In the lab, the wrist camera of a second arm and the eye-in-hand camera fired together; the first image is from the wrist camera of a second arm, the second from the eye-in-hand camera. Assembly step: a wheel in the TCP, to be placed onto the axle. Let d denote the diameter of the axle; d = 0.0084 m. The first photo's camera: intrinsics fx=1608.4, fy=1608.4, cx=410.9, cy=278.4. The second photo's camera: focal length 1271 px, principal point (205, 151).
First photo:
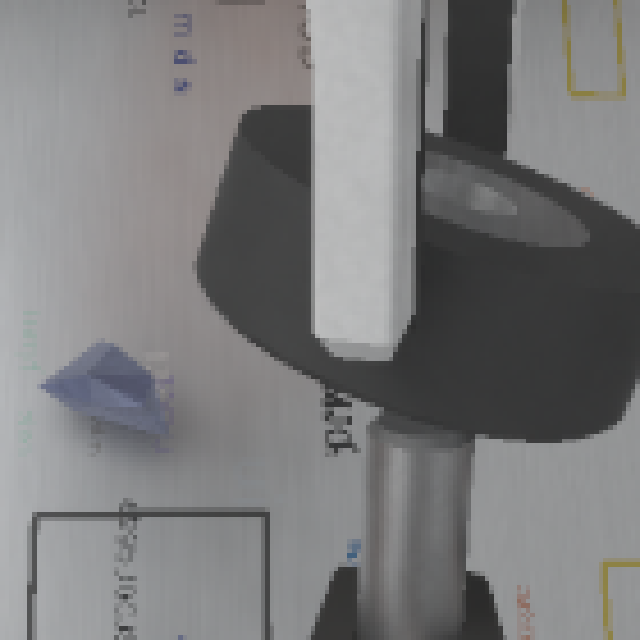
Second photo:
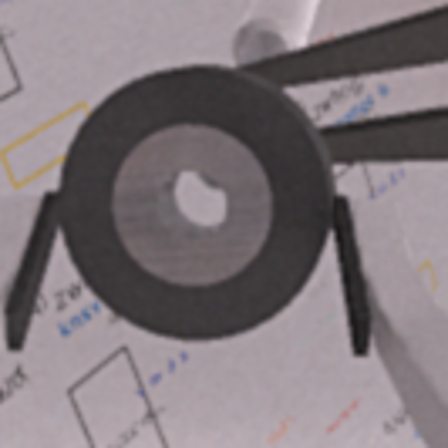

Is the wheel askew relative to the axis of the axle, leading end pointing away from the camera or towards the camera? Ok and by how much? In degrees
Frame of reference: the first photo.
away, 2 degrees
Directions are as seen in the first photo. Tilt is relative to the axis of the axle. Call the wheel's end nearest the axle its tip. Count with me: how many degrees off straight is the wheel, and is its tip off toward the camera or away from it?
2 degrees, away from the camera.
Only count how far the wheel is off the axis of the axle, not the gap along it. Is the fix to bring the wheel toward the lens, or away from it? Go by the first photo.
Toward the lens, 1.1 mm.
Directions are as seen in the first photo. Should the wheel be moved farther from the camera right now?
No
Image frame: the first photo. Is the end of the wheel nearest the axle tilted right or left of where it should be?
left
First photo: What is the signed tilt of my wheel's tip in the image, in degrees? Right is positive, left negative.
-16°
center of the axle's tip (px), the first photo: (421, 421)
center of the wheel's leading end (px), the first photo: (410, 336)
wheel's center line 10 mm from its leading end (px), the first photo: (453, 216)
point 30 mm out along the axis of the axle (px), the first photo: (444, 27)
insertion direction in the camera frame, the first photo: [-0.05, 0.96, 0.26]
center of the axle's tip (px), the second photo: (220, 165)
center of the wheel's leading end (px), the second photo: (207, 193)
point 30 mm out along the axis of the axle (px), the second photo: (182, 263)
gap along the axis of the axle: 0.0064 m
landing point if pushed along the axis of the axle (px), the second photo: (214, 174)
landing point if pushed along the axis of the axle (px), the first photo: (405, 415)
